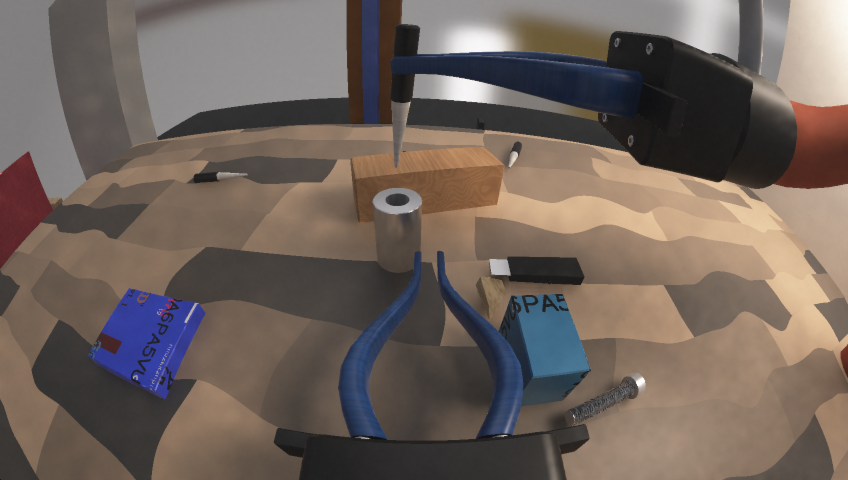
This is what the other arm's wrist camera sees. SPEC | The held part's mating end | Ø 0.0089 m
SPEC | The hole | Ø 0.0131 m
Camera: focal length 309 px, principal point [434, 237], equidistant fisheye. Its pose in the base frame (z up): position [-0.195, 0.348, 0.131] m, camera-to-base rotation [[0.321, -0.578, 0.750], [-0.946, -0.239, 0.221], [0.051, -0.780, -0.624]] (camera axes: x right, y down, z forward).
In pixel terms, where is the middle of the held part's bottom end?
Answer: [396, 167]
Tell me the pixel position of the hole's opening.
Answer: [397, 199]
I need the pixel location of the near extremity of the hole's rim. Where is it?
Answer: [397, 206]
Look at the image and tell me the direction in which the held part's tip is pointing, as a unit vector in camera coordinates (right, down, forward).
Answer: [-0.12, 0.71, 0.69]
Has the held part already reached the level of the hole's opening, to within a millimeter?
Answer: no
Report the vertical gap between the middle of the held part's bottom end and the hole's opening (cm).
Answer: 1.86 cm
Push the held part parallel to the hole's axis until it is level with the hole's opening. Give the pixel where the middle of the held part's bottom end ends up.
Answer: [396, 197]
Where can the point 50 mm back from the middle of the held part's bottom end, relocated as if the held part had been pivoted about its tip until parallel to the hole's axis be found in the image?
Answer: [396, 70]
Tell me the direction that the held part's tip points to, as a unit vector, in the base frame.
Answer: [0.07, 0.10, -0.99]
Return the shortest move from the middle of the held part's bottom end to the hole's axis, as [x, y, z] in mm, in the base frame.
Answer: [-1.8, -1.3, 0.0]
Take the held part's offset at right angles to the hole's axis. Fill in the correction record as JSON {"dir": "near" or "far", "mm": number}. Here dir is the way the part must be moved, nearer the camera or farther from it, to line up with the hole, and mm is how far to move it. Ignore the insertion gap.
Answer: {"dir": "near", "mm": 2.1}
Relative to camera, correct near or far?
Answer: Near
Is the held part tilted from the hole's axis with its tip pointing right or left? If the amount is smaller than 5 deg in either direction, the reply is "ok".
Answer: ok
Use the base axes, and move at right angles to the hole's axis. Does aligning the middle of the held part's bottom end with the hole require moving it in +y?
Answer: no
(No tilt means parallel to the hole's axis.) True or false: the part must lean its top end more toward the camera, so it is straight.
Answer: False
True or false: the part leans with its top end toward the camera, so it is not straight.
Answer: True
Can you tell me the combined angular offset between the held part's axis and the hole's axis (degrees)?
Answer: 7 deg
